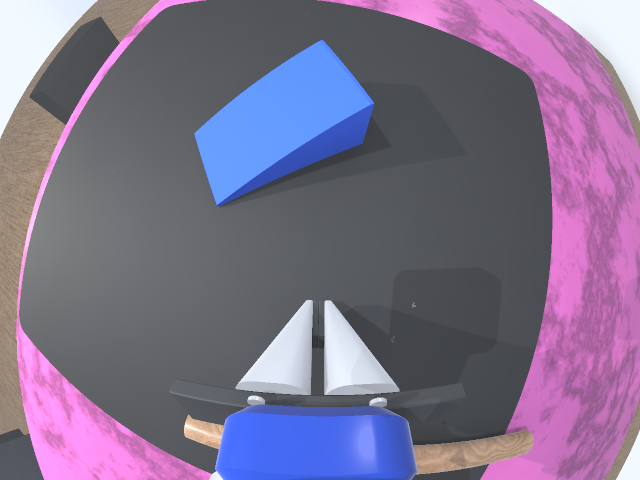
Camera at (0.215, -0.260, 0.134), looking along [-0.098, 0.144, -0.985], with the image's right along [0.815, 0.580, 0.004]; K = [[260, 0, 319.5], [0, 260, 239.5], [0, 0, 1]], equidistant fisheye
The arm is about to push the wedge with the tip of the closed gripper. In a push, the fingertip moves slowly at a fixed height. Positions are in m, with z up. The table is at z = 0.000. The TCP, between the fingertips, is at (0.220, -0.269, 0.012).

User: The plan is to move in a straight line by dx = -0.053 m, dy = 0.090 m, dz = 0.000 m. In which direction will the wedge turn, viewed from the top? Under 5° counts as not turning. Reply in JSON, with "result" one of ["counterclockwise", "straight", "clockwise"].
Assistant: {"result": "counterclockwise"}
